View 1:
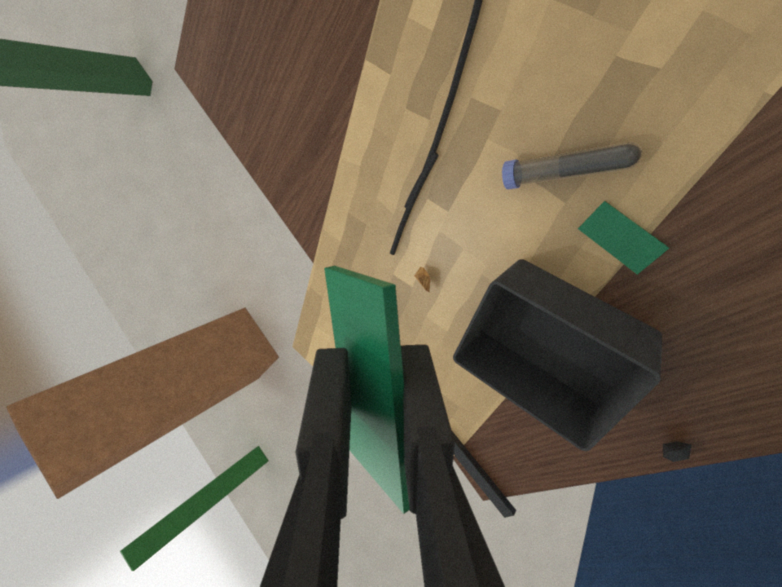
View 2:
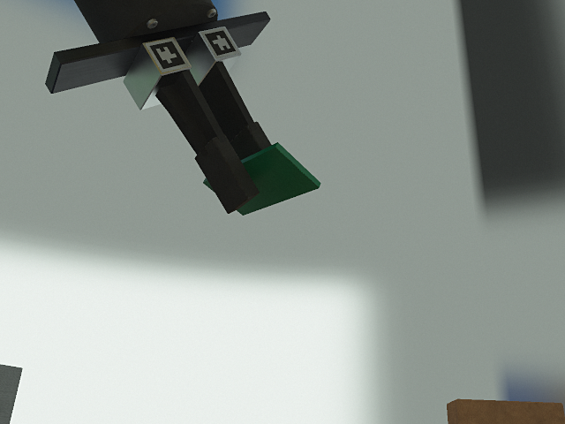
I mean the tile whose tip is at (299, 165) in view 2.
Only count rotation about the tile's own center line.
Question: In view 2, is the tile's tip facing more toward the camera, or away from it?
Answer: toward
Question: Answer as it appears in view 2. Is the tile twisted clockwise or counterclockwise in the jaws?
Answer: counterclockwise
